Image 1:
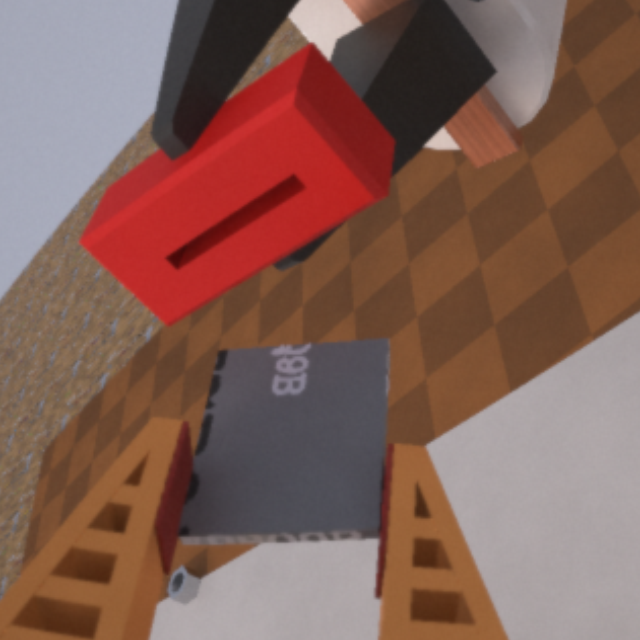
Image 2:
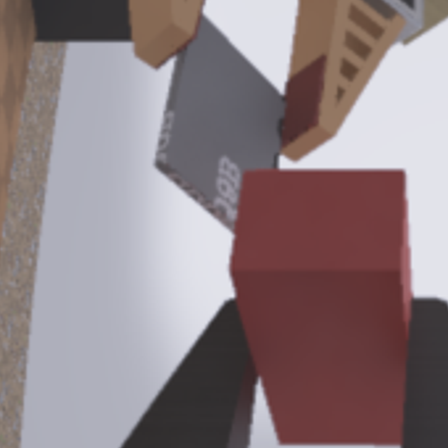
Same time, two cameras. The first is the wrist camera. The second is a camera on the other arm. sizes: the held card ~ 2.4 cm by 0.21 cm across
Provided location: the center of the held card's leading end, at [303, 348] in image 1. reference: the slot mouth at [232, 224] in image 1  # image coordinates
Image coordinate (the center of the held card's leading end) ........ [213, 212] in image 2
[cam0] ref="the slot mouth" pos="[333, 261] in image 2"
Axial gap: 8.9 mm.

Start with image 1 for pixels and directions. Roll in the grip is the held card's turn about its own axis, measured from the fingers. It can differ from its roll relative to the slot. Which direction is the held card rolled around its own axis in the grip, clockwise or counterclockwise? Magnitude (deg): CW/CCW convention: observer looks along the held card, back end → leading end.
Counterclockwise, 12°

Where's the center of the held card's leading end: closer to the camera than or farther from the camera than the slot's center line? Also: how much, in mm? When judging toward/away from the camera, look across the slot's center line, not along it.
Farther, 11.1 mm

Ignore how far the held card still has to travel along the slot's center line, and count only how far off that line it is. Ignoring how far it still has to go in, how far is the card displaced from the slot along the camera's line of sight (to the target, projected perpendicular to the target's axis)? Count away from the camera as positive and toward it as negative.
+11.1 mm

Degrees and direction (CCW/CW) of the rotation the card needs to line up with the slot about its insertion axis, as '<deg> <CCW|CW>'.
29 CCW

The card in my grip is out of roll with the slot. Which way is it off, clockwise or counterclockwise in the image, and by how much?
Clockwise, by 29°.

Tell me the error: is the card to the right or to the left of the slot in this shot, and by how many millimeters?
To the right, 13.8 millimeters

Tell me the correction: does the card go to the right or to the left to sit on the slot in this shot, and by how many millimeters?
To the left, 13.8 millimeters
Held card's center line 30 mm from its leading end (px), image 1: [279, 524]
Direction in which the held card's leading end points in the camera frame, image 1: [-0.02, -0.63, 0.77]
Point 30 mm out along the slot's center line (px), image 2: [348, 101]
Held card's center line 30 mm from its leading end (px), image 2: [236, 63]
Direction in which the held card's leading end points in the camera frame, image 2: [0.04, 0.84, -0.55]
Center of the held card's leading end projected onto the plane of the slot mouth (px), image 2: [205, 263]
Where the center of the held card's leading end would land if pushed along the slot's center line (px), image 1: [311, 307]
